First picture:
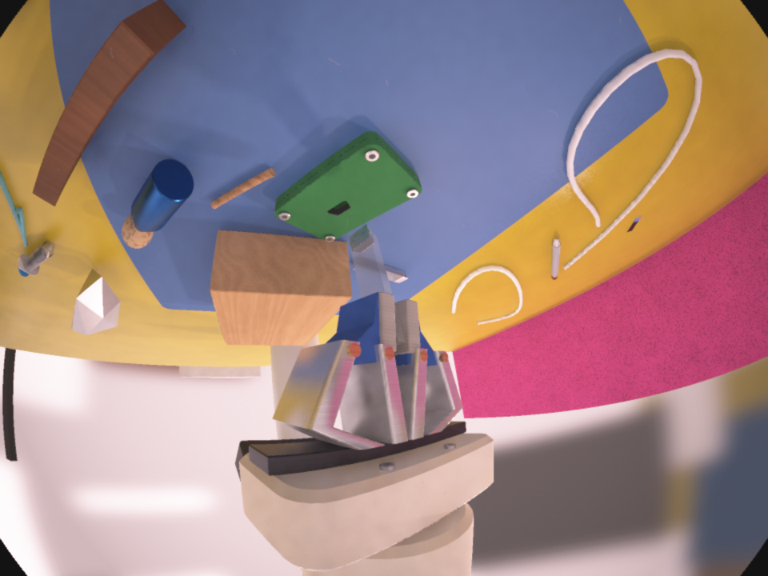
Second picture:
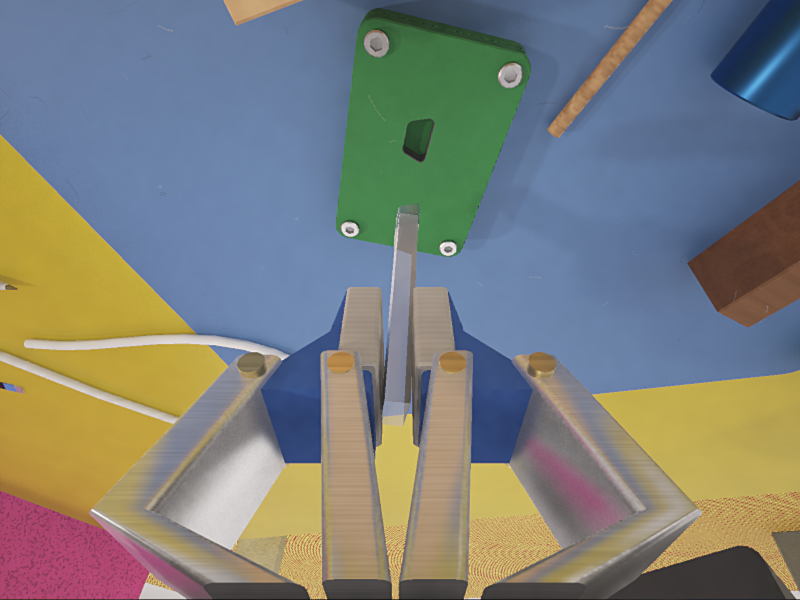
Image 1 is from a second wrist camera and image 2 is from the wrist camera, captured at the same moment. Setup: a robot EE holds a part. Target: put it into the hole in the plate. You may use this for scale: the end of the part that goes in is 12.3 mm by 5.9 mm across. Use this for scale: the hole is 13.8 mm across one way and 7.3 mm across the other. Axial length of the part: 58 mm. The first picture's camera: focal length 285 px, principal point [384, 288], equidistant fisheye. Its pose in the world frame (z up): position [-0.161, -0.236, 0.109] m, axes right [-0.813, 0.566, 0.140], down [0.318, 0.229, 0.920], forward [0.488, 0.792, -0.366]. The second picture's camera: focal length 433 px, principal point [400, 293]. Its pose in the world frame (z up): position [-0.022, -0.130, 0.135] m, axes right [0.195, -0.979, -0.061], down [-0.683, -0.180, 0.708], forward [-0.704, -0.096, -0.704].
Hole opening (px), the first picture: [339, 209]
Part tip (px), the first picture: [361, 232]
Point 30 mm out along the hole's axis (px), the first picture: [343, 256]
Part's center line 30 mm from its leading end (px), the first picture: [374, 285]
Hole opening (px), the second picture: [417, 139]
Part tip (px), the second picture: [406, 217]
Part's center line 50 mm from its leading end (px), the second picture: [396, 377]
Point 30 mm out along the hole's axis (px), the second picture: [413, 194]
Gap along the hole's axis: 22.6 mm
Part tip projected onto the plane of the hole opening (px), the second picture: [410, 177]
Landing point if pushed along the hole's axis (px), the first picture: [356, 197]
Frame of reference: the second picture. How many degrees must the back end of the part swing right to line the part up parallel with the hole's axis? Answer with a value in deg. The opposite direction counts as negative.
-0.8
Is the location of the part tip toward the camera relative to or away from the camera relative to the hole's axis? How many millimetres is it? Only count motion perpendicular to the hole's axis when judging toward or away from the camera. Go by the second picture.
Away, 12.7 mm
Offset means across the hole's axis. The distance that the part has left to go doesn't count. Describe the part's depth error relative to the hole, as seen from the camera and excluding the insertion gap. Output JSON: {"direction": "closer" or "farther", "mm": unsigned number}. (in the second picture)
{"direction": "farther", "mm": 12.7}
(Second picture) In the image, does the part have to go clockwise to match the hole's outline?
Yes.
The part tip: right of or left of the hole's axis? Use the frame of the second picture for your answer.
Left
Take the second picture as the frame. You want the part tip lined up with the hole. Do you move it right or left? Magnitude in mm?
Right, 1.2 mm
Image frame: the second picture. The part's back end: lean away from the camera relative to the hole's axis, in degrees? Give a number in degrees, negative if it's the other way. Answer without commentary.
7.9
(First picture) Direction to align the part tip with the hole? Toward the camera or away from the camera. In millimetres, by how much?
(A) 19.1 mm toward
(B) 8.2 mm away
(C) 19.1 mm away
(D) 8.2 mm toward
B
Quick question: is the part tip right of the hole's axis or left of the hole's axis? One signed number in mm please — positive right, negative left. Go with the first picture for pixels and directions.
9.7
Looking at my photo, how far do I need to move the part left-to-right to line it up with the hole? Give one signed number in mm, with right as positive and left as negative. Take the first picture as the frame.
-9.7 mm
